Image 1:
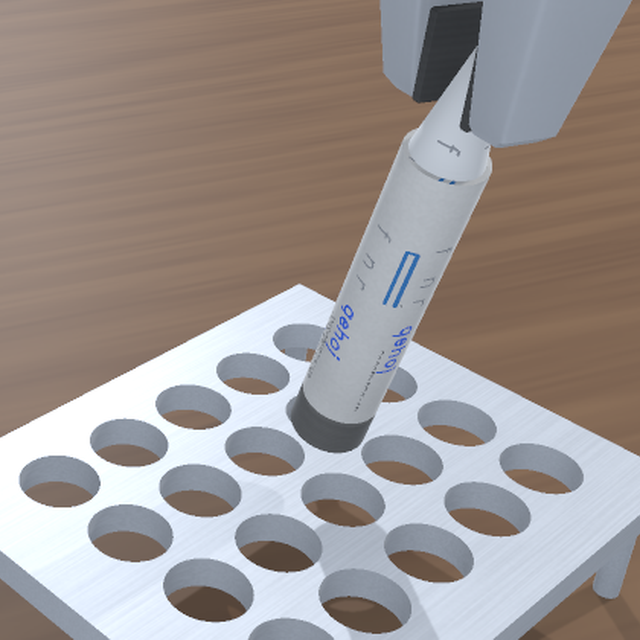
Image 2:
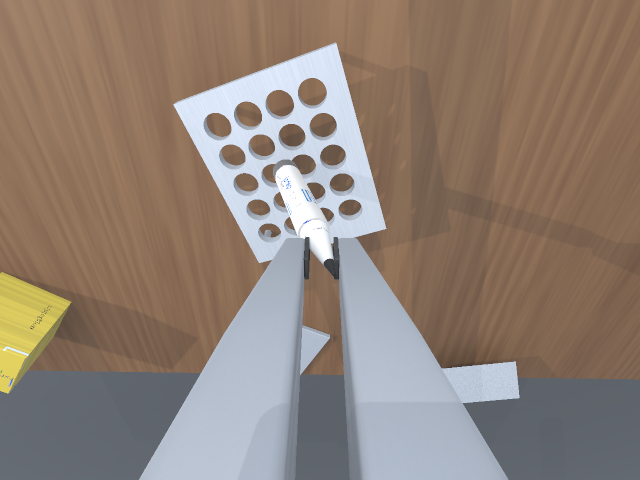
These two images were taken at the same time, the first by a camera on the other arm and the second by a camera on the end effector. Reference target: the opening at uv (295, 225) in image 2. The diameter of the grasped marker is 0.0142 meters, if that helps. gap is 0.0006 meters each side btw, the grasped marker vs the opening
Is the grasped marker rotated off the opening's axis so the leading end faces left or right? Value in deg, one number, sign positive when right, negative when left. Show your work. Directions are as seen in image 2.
Leading end at (284, 170)
50 mm back along its center line: (304, 212)
If it were straight, that would be at (276, 214)
The difference has a component of 28.3 px right
At about 2.19 px/mm, that's 28.3 / 2.19 = 12.9 mm
Its rear end leans asin(12.9 / 50) = 15° that way, so its leading end points left
=> -15

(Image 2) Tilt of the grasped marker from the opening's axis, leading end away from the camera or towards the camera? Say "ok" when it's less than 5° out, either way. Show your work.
Leading end at (284, 170)
50 mm back along its center line: (304, 212)
If it were straight, that would be at (276, 214)
The difference has a component of 4.4 px towards the camera
At about 1.89 px/mm, that's 4.4 / 1.89 = 2.3 mm
Its rear end leans asin(2.3 / 50) = 3° that way, so its leading end points away from the camera
=> ok

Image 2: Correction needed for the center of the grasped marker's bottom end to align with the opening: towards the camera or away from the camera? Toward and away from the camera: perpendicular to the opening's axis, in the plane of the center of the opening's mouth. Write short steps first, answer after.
Image 2: leading end at (284, 170), opening at (295, 225)
Image 1: leading end at (326, 426), opening at (130, 532)
Let g be the gap along the axis, d the offset away from image 2's camera, and s the offset to the right in image 2
s ≈ -11.3 mm
In image 2 it looks -30.7 mm out along the axis: 0.53 g + 0.85 d + 0.04 s = -30.7
In image 1 it looks 23.6 mm out along the axis: 0.76 g - 0.23 d - 0.61 s = 23.6
Solving: g = 9.4 mm, d = -41.5 mm
=> away
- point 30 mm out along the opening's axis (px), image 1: (142, 396)
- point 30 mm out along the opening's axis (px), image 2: (292, 252)
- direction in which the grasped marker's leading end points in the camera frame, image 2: [-0.26, -0.54, 0.80]
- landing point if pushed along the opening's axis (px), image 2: (286, 164)
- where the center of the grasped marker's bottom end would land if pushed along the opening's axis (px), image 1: (319, 465)
